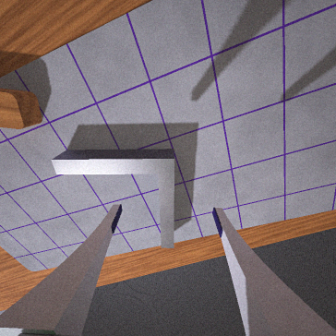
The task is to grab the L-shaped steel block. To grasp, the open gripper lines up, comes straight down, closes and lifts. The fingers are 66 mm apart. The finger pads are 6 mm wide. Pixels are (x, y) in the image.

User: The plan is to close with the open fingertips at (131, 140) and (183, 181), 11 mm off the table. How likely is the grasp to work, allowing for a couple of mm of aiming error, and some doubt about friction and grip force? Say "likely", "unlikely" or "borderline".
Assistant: unlikely
